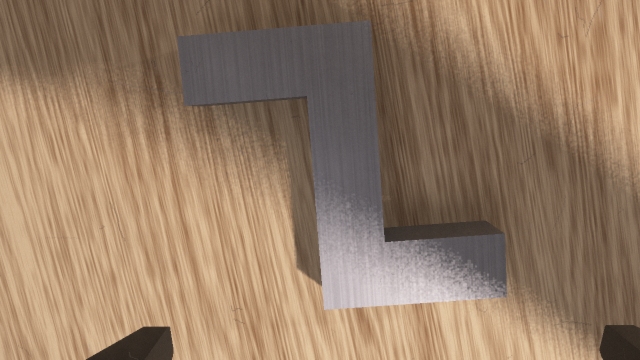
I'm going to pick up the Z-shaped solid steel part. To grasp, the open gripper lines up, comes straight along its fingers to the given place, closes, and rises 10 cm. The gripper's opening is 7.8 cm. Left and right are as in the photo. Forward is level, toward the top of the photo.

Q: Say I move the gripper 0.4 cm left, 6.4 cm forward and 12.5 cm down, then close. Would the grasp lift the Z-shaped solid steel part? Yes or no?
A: No

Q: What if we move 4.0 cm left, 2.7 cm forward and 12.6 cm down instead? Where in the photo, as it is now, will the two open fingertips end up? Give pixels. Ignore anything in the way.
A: (165, 146) and (351, 144)

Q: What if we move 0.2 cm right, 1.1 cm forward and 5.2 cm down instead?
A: (233, 220) and (513, 218)
